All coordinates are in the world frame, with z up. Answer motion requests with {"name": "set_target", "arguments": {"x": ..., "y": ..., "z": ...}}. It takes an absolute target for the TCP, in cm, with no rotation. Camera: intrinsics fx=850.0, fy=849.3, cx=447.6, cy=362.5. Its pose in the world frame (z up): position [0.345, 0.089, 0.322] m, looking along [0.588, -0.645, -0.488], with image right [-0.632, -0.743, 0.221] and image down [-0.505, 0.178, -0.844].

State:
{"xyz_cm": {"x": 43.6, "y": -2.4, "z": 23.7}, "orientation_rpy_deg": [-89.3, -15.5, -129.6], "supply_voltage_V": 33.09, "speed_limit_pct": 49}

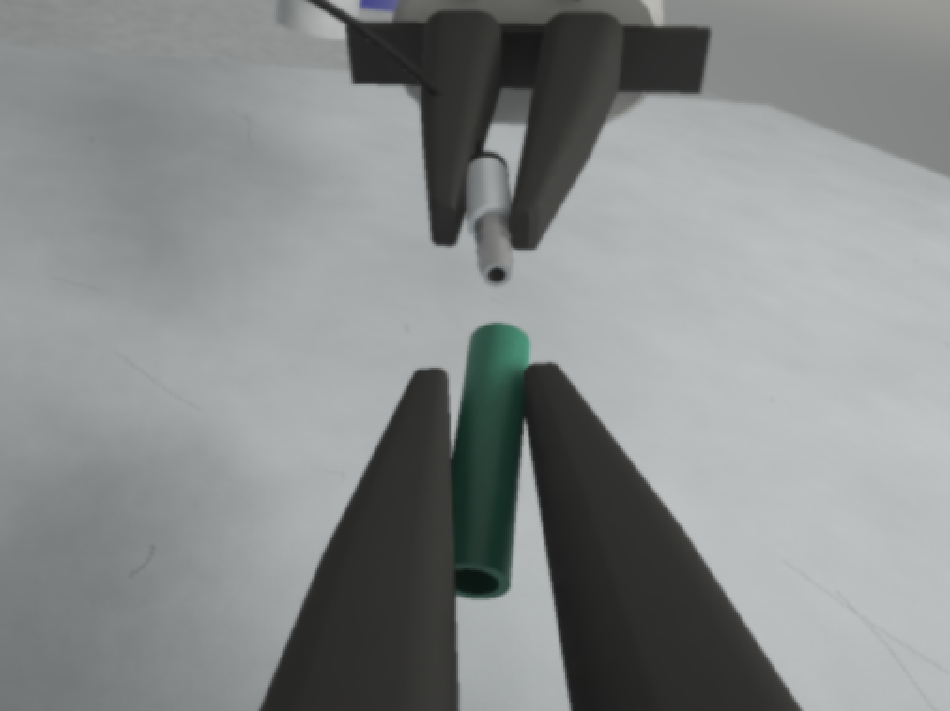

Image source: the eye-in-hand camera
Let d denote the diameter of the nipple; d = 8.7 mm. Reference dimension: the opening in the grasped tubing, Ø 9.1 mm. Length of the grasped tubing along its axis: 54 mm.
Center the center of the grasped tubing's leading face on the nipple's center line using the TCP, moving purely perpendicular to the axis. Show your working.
Now at {"x": 43.6, "y": -2.4, "z": 23.7}
Move by {"x": -0.1, "y": -0.2, "z": -0.3}
x: 43.6 - 0.1 = 43.5
y: -2.4 - 0.2 = -2.6
z: 23.7 - 0.3 = 23.4
Answer: {"name": "set_target", "arguments": {"x": 43.5, "y": -2.6, "z": 23.4}}
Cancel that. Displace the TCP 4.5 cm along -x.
{"name": "set_target", "arguments": {"x": 39.1, "y": -2.4, "z": 23.7}}
